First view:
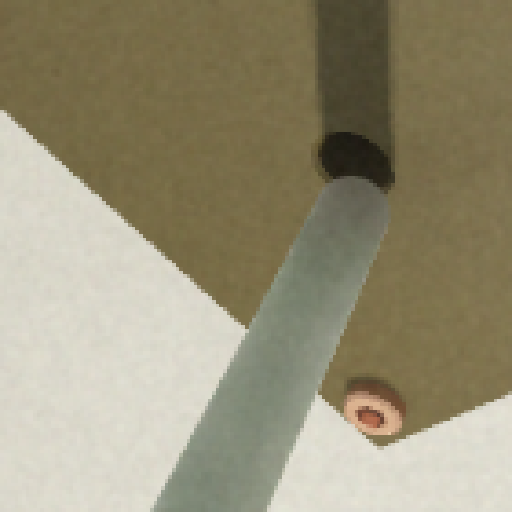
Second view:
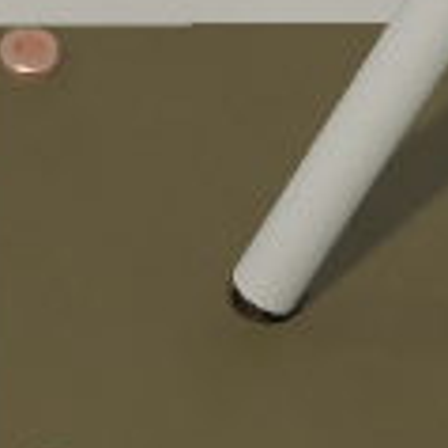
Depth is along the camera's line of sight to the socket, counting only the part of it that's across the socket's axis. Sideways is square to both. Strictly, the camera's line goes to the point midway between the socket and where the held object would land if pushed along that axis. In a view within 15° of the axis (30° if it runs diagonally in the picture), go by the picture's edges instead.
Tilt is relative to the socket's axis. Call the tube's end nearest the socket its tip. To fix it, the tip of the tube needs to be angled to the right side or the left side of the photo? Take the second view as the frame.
It needs to be angled to the right side.
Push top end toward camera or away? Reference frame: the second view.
toward
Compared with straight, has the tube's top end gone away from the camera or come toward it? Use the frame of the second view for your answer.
Away
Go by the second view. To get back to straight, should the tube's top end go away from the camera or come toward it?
Toward
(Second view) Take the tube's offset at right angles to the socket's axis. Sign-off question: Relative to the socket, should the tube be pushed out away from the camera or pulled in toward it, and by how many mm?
Out away from the camera, 2.6 mm
